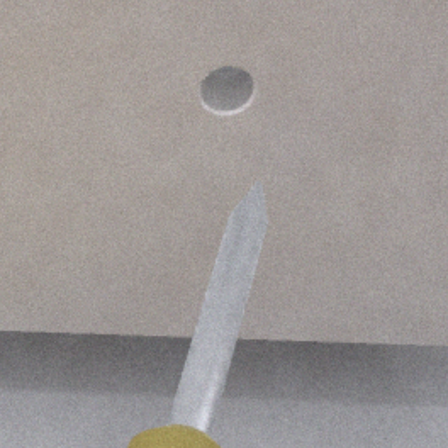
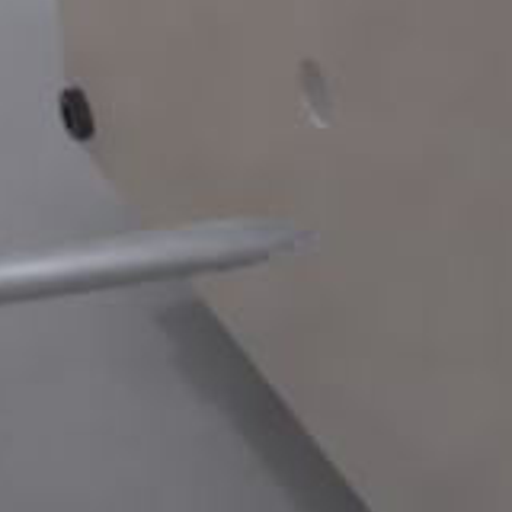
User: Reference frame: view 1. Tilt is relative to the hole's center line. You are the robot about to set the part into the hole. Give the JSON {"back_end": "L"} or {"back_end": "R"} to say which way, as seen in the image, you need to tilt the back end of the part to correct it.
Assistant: {"back_end": "R"}

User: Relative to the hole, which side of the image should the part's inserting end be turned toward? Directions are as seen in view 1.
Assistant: Left

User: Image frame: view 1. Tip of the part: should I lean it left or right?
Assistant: Left.

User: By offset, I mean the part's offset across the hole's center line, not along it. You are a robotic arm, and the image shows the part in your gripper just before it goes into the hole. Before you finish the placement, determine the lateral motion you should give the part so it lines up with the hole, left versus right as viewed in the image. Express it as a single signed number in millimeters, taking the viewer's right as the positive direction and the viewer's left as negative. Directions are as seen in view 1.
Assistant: -2.7 mm

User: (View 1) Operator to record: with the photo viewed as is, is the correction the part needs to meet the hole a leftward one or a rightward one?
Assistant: Leftward

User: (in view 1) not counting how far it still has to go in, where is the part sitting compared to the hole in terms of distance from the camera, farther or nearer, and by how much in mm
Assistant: farther, 10.8 mm

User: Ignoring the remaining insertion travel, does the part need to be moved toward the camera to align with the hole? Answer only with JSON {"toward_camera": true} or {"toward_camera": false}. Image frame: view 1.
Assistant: {"toward_camera": true}
